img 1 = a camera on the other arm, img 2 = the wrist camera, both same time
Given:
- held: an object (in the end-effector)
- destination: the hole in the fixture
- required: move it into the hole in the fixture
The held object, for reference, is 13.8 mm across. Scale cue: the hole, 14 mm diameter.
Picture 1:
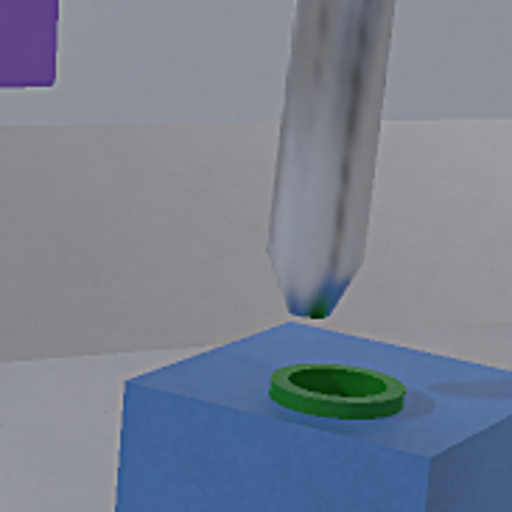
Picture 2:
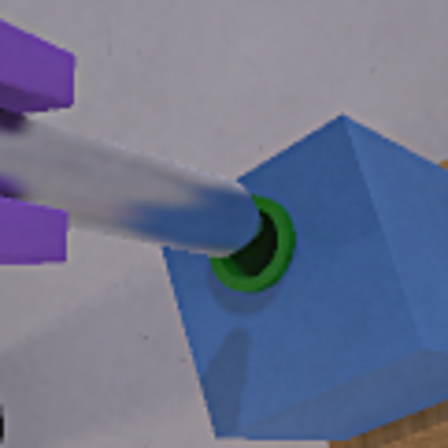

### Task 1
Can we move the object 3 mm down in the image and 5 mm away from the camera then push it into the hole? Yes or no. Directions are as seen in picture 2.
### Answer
Yes. It's already straight, so go ahead.
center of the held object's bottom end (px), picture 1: (308, 313)
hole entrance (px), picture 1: (338, 382)
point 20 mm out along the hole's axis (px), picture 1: (351, 243)
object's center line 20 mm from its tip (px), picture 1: (324, 173)
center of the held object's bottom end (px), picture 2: (248, 224)
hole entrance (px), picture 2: (247, 243)
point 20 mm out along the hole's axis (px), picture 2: (186, 226)
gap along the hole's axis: 9 mm
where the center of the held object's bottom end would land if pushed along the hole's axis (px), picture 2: (272, 232)
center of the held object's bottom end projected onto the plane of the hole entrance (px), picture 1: (303, 372)
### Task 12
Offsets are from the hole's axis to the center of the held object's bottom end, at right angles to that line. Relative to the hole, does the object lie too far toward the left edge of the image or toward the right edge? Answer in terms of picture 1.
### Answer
It lies too far toward the left edge.
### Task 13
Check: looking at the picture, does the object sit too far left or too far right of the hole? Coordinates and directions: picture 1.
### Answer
Too far left
